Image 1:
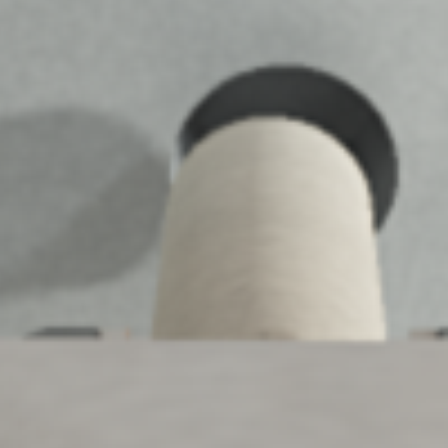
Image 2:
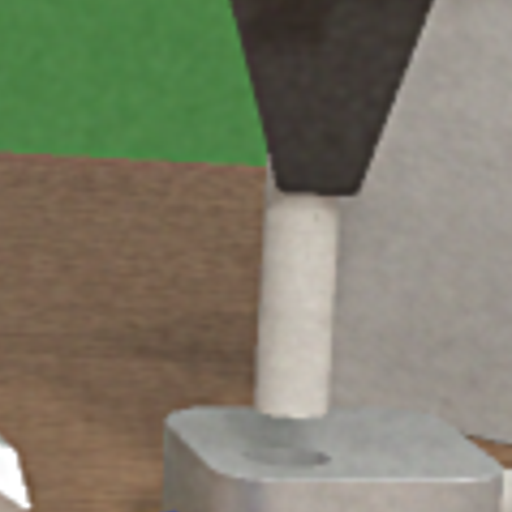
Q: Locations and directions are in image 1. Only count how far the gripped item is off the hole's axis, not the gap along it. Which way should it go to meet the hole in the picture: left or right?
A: Right

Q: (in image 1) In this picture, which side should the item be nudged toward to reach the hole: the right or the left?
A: It should be nudged toward the right.
